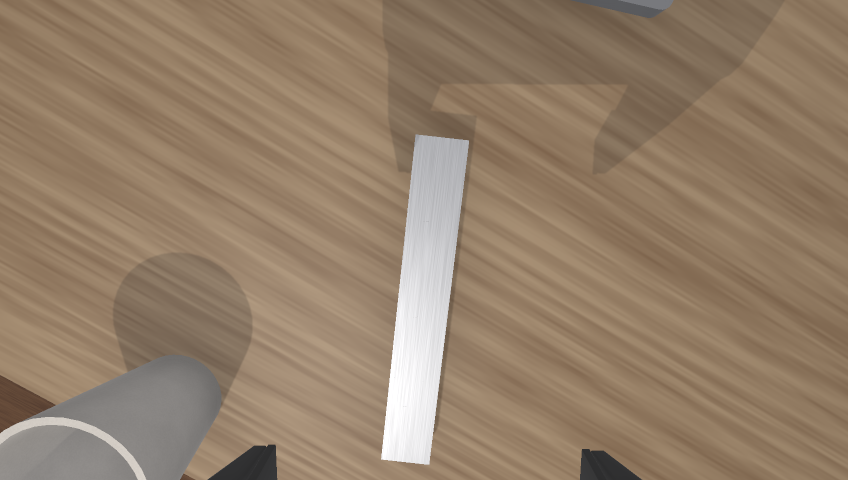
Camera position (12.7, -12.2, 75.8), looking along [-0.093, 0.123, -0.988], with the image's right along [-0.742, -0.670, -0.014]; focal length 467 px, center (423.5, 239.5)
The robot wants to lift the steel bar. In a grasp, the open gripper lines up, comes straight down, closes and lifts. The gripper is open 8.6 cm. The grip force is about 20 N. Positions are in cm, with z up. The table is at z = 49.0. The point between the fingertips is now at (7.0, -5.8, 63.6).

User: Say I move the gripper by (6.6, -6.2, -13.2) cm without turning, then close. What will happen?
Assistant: It swings in the fingers, since they grip too far from its center of mass.
